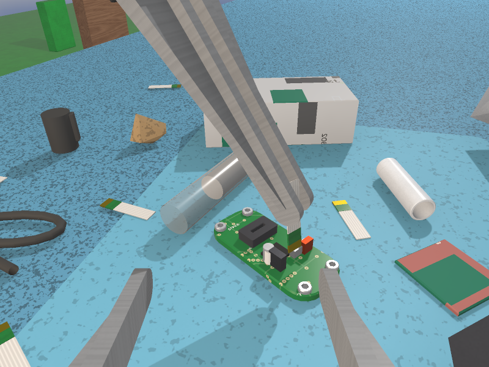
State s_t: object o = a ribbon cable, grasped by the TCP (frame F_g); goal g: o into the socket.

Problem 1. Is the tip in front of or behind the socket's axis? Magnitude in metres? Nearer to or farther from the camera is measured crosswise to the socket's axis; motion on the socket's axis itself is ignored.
0.0186 m in front
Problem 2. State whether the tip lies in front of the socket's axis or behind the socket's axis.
in front
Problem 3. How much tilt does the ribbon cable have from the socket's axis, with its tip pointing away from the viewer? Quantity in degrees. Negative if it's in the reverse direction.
-8
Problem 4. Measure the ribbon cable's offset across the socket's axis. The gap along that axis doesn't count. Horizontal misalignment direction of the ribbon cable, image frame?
right
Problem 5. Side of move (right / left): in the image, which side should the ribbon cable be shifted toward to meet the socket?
Left
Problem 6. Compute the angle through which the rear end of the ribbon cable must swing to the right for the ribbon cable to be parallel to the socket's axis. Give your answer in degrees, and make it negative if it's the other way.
5
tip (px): (294, 249)
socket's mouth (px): (258, 227)
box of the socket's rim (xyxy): [250, 222, 265, 232]
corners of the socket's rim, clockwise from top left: (250, 230), (263, 222), (265, 224), (252, 232)
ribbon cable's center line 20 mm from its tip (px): (293, 210)
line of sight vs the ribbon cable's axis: 55°
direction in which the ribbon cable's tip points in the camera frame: [0.08, 0.91, 0.41]
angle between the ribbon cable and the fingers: 28°
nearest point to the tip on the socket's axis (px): (258, 222)
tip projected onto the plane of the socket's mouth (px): (294, 254)
